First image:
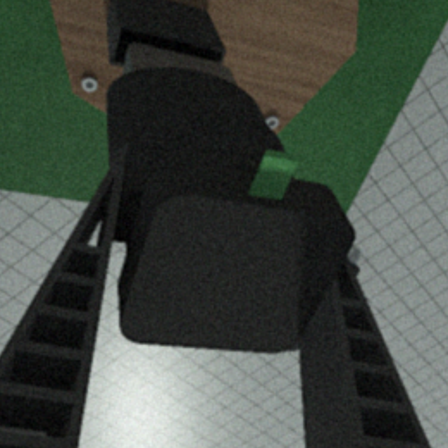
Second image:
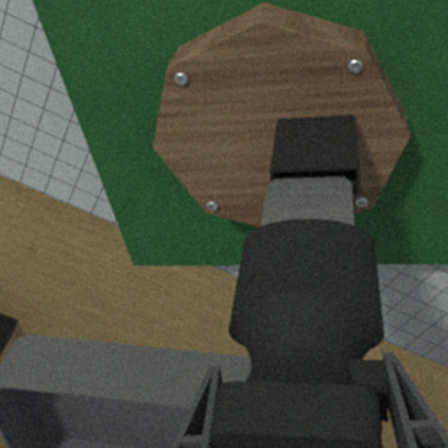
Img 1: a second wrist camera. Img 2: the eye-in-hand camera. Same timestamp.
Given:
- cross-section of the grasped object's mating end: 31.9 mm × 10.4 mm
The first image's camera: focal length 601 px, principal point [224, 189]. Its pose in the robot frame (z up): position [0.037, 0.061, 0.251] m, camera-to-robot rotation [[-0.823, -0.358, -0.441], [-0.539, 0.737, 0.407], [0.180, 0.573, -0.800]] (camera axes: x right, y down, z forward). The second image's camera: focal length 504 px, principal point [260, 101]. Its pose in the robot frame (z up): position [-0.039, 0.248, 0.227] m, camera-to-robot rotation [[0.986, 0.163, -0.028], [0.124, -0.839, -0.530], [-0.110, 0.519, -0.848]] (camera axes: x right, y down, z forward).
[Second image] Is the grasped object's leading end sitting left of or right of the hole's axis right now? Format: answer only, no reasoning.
Left

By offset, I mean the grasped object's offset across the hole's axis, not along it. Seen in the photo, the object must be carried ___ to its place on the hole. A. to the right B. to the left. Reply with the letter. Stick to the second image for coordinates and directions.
A

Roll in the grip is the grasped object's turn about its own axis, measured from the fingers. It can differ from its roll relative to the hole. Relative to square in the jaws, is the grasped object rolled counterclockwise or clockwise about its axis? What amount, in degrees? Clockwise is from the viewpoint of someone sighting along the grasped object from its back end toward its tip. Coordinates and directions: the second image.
Counterclockwise, 1 degree

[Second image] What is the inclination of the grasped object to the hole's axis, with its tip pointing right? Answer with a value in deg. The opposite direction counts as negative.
0

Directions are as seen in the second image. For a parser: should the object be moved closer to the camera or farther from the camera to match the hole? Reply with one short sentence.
It should be moved farther from the camera.

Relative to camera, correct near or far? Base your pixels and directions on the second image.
Far

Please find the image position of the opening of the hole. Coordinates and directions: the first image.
[168, 56]

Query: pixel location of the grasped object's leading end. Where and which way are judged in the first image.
[174, 66]

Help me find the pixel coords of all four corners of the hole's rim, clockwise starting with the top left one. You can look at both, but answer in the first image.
[121, 27], [222, 52], [211, 83], [113, 61]

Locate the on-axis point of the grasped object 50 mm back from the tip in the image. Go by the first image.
[197, 148]

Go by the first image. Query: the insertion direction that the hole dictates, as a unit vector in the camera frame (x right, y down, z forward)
[-0.18, -0.57, 0.80]

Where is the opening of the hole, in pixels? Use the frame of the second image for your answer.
[315, 182]

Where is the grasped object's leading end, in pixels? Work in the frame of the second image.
[310, 186]

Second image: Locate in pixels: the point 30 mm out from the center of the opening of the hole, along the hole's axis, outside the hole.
[313, 238]

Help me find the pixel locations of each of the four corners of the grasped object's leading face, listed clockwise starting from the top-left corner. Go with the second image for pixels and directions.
[274, 179], [344, 176], [345, 194], [277, 196]

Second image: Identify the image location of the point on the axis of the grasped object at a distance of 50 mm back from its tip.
[306, 295]

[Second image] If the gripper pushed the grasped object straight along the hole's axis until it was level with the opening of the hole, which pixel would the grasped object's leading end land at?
[310, 180]

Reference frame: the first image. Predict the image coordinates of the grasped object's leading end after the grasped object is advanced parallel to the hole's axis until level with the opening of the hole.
[173, 61]
